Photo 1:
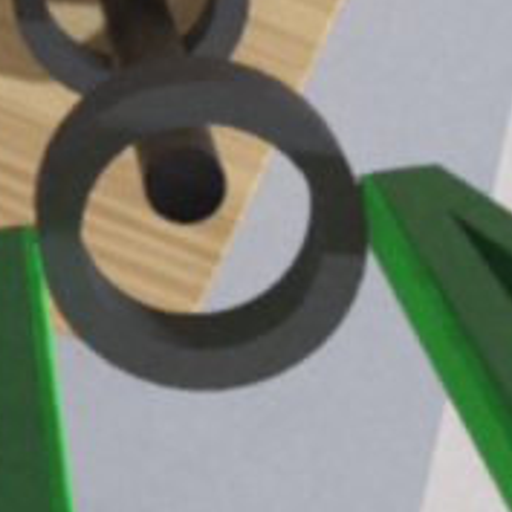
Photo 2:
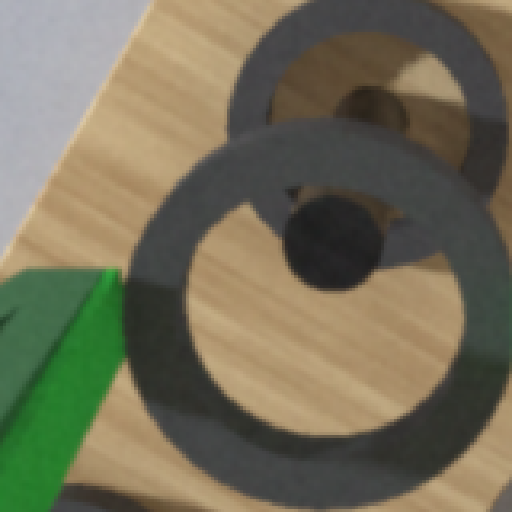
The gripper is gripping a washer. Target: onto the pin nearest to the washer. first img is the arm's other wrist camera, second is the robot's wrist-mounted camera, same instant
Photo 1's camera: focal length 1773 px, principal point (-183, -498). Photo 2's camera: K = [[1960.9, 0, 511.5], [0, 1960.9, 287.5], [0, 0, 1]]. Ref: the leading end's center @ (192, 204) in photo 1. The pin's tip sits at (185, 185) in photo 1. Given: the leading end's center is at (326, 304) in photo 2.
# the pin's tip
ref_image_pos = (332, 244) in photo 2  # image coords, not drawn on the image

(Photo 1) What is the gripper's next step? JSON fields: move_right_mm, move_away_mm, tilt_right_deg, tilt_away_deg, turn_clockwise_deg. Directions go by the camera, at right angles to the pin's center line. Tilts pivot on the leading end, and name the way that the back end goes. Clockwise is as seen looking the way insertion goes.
{"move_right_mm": -0.1, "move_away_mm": 2.0, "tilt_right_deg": 0, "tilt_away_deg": 0, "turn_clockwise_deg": 0}

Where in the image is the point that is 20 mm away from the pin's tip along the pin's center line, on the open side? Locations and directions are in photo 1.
(229, 342)

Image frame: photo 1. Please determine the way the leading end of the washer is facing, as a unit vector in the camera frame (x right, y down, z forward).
[0.06, -0.12, 0.99]

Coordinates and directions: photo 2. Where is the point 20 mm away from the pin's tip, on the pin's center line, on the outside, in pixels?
(302, 337)

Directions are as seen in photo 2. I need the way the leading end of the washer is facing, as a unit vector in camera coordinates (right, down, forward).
[-0.01, -0.26, 0.96]

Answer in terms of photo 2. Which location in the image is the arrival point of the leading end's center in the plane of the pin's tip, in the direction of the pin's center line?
(334, 276)

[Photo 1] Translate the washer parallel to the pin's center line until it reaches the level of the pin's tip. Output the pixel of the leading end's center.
(179, 160)

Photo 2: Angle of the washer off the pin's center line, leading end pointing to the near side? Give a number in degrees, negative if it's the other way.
0
